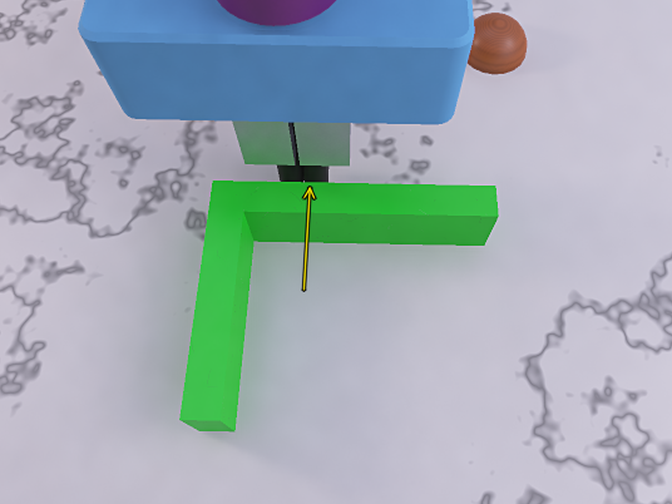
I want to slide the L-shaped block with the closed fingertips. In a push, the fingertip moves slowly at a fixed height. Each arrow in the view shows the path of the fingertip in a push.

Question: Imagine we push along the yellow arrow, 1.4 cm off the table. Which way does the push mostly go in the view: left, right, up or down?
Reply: up

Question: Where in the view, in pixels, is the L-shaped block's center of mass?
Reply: (301, 255)

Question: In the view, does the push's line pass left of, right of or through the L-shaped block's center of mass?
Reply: Through it

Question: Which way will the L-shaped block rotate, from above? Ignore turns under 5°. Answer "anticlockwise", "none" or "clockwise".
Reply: none
